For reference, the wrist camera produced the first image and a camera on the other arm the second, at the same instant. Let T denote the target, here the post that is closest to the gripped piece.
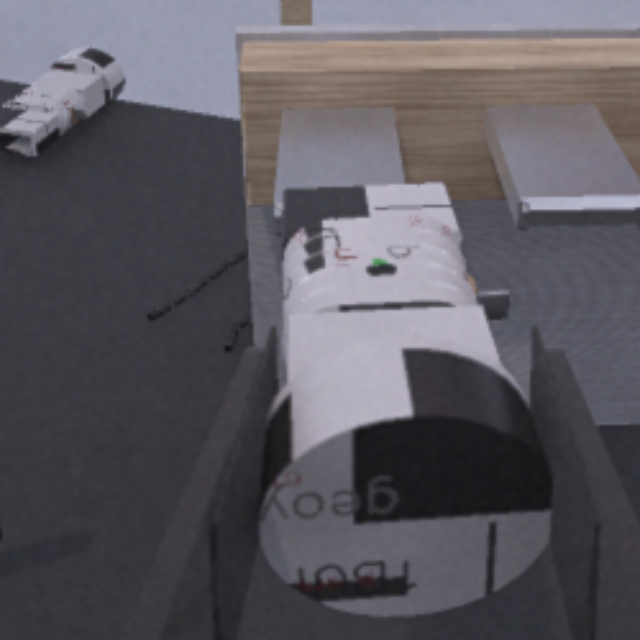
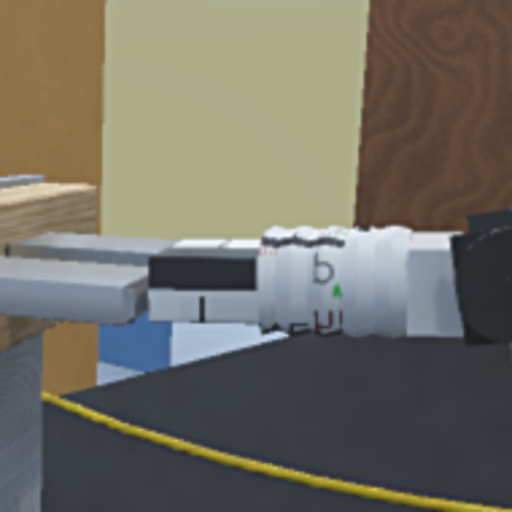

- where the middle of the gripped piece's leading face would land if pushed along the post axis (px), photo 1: (364, 208)
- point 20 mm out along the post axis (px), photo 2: (259, 305)
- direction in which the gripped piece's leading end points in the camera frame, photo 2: [-0.96, -0.02, 0.29]
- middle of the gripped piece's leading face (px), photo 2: (168, 277)
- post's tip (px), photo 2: (152, 296)
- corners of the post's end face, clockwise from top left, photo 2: (133, 289), (170, 271), (169, 302), (132, 324)
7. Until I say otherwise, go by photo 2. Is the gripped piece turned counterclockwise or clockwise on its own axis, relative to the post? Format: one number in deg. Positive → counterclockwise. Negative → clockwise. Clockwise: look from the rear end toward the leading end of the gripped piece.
-0.1
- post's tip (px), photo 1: (341, 223)
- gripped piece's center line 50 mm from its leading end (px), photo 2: (447, 281)
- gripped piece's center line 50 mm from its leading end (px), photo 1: (389, 379)
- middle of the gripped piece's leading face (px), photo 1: (365, 213)
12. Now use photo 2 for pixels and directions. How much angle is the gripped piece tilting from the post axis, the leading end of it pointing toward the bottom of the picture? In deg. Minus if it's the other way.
+3.5
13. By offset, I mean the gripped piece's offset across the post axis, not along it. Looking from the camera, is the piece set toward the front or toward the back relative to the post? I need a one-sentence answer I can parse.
It is set toward the back.
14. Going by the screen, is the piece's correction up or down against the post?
The correction is down on the screen.
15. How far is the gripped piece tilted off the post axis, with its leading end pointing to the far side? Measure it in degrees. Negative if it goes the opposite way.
-1.3
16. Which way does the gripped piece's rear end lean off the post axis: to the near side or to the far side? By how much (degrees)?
far side, 1.3°
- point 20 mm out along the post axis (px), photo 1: (343, 284)
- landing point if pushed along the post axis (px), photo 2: (159, 277)
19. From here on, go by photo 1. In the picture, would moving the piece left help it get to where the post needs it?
Yes
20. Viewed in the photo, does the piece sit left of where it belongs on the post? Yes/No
No
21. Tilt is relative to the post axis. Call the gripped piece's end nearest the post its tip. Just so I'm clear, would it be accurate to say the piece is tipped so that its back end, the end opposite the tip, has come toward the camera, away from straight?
Yes
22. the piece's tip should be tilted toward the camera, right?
yes
